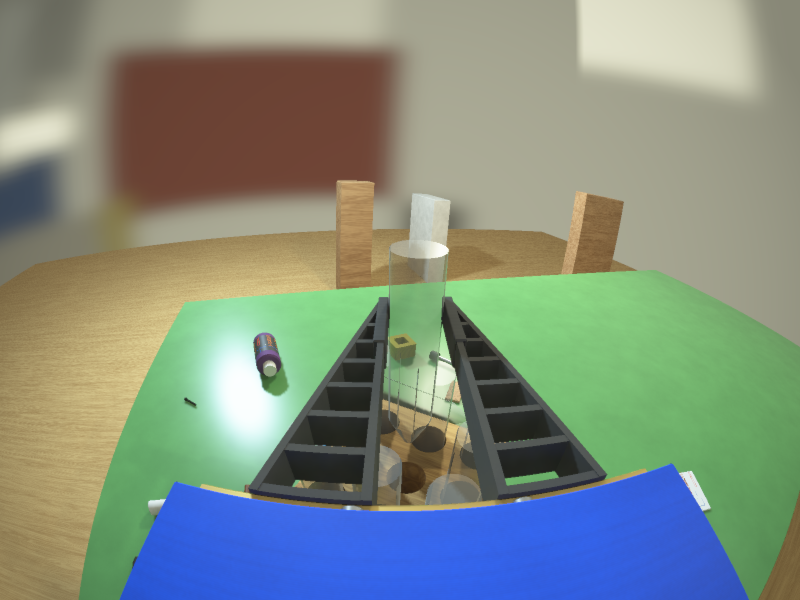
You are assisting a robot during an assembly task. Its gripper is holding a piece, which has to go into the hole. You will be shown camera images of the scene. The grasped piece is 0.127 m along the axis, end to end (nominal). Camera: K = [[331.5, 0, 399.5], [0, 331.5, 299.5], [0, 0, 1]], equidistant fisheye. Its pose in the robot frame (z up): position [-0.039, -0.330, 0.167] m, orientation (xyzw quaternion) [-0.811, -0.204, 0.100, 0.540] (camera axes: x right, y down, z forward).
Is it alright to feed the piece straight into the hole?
Not yet. Shift the piece 5.7 mm to the near side. Then slide it straight in.
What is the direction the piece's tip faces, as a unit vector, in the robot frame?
[0.00, 0.08, -1.00]
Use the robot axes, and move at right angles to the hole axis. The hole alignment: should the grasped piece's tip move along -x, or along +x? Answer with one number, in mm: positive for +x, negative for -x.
2.5
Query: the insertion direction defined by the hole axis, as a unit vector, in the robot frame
[0.00, 0.07, -1.00]
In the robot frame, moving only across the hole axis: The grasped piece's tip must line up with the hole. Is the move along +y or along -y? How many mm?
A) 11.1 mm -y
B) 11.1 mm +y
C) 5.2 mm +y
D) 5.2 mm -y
D
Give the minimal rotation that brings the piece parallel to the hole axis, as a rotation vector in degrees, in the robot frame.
[0, 0, 0]
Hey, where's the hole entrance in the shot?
[406, 477]
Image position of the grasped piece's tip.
[408, 439]
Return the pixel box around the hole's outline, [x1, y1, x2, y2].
[386, 461, 426, 493]
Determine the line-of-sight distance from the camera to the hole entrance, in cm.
24.9 cm
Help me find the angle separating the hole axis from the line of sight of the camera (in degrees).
32
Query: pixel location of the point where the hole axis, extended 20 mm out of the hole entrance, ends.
[407, 462]
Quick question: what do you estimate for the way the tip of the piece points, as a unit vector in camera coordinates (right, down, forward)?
[-0.02, 0.89, 0.46]
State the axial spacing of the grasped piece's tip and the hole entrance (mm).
38.2
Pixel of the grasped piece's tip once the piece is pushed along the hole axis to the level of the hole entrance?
[406, 470]
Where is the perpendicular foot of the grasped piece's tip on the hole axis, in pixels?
[408, 446]
